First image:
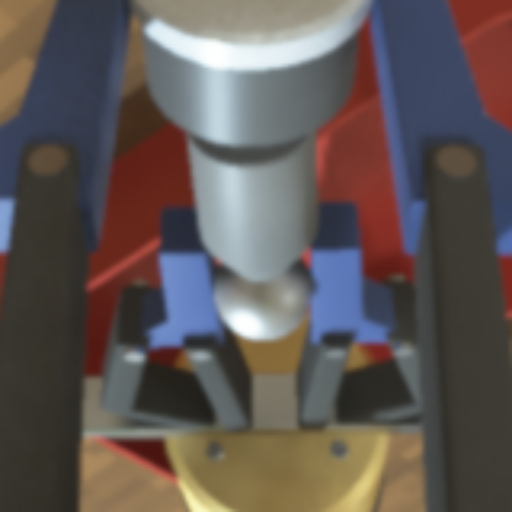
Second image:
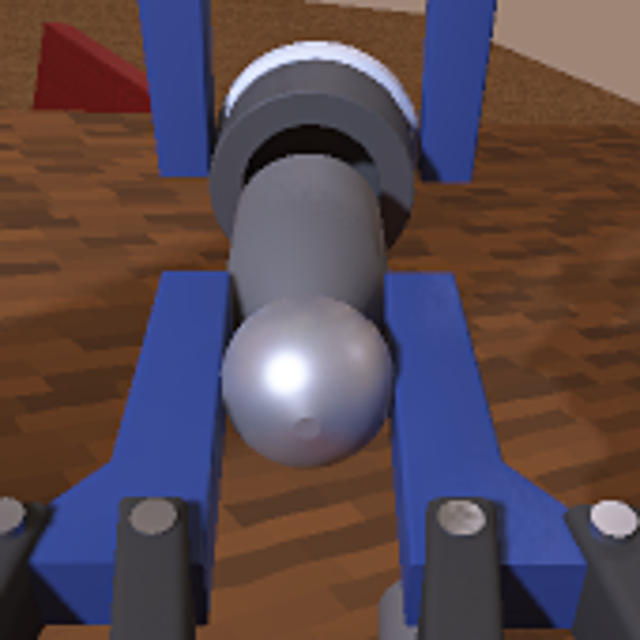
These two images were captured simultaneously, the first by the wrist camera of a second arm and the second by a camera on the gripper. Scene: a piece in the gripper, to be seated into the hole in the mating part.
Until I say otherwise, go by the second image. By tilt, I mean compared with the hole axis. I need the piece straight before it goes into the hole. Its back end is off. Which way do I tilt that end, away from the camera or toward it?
Away from the camera.
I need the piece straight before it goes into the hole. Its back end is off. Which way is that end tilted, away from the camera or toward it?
Toward the camera.
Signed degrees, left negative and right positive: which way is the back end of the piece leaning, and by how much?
+2.5°
